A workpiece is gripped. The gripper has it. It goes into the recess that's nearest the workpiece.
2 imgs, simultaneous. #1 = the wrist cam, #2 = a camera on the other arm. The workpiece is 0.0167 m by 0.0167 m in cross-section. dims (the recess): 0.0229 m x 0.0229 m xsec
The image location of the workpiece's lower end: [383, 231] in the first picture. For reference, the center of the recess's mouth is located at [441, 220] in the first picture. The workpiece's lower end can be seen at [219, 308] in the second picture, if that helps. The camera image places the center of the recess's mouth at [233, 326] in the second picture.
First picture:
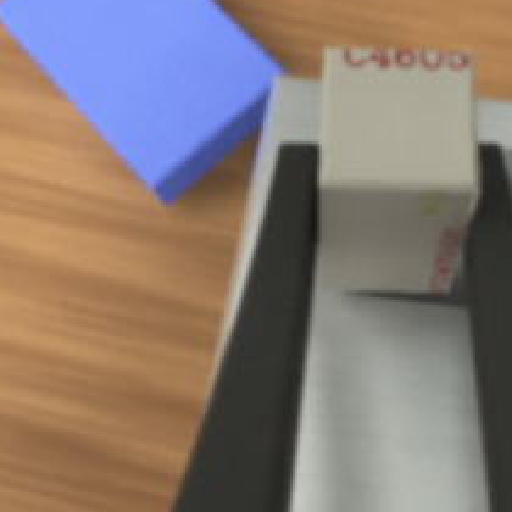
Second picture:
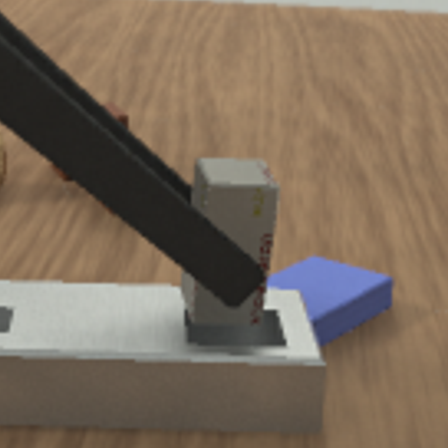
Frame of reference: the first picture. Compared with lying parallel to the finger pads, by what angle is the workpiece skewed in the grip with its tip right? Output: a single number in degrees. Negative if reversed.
-3

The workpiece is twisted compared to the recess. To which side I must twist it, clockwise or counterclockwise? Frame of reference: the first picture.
Clockwise

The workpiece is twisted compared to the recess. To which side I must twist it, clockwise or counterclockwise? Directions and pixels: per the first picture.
Clockwise

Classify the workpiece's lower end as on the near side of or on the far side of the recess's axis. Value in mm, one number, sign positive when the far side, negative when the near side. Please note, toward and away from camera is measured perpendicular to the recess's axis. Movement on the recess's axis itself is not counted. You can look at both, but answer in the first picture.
-0.9

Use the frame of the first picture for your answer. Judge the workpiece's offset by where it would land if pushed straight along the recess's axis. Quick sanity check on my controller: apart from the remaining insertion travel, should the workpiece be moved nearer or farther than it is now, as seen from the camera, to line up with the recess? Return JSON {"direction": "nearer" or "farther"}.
{"direction": "farther"}

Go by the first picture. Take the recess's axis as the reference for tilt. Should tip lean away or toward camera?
away

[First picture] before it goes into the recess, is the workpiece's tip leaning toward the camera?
yes

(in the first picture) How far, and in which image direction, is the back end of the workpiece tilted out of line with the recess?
7° to the right

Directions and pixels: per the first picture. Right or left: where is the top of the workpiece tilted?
right
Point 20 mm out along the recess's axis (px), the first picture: [438, 167]
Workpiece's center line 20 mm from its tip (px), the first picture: [392, 172]
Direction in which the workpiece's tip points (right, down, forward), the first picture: [-0.05, 0.51, 0.86]
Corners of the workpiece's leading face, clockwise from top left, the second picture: [182, 293], [244, 294], [257, 325], [193, 323]
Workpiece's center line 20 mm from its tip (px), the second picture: [229, 232]
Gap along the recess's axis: 1.4 mm
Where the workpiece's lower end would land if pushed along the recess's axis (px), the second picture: [219, 314]
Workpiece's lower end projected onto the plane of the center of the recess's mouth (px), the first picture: [384, 234]

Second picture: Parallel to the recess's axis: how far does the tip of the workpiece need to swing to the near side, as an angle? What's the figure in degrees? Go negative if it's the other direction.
+6

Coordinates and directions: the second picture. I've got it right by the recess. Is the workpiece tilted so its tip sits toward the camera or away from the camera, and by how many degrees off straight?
Tip away from the camera, 6°
